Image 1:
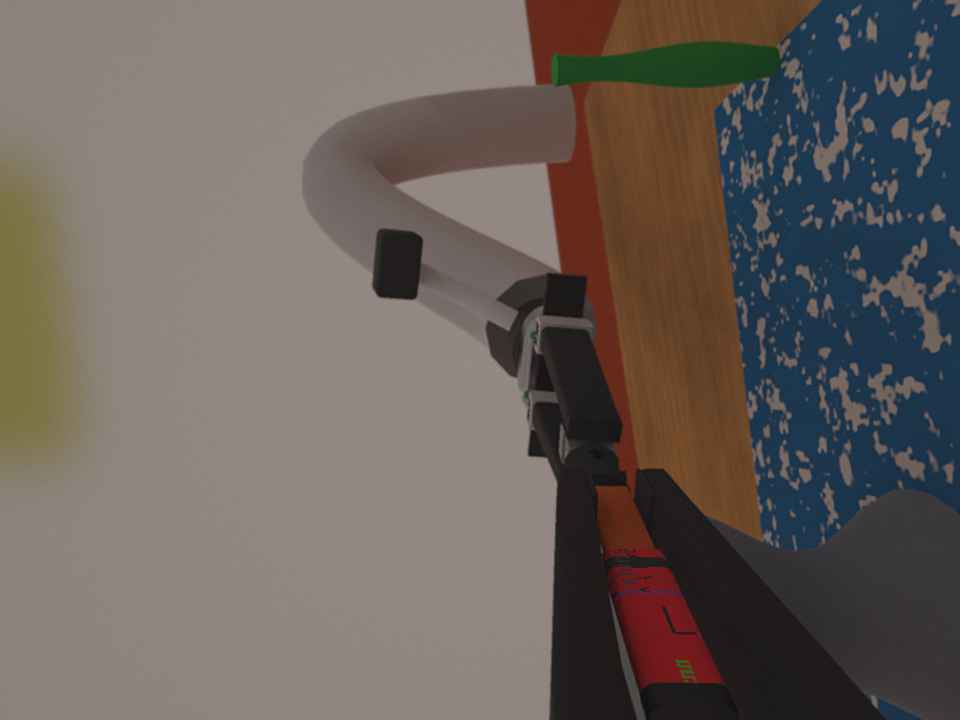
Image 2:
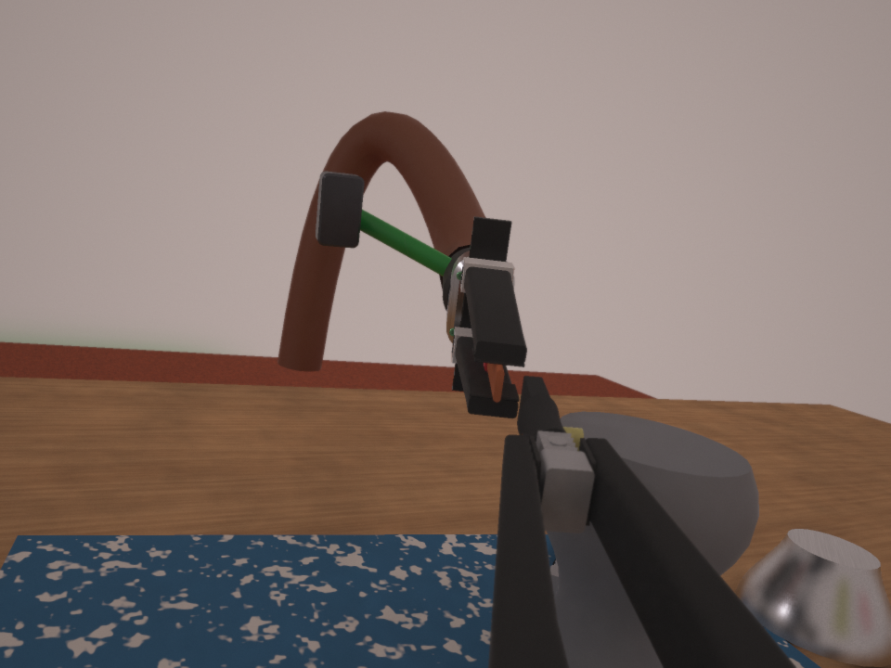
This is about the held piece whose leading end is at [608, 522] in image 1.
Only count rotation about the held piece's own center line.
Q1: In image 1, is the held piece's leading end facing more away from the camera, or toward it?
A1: toward
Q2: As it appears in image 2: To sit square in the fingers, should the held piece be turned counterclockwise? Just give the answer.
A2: yes
